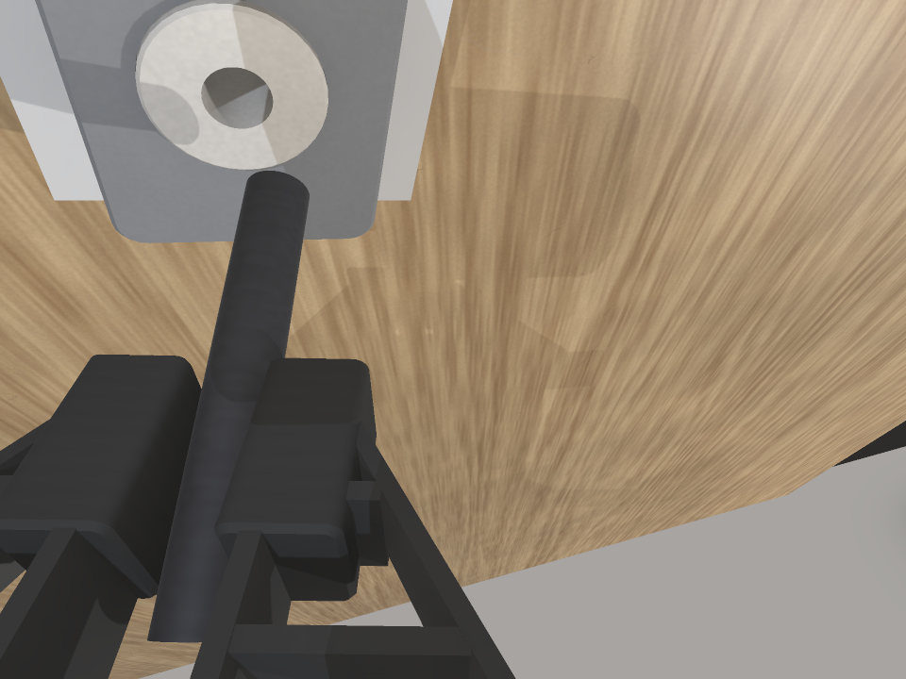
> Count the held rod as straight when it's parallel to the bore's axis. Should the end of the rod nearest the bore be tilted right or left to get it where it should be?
left
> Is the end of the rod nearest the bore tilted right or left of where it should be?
right
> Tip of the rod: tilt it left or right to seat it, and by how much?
Left by 13.4°
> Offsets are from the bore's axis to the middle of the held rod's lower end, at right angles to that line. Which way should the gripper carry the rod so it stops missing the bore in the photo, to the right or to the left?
It should carry it to the left.
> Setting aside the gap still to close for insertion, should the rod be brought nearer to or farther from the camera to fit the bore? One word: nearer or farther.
nearer
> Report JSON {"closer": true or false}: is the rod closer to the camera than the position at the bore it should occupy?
{"closer": false}
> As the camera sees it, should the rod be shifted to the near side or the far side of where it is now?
the near side
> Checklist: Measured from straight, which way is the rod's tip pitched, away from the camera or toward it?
The tip is pitched 10.5° toward the camera.
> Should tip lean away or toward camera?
away
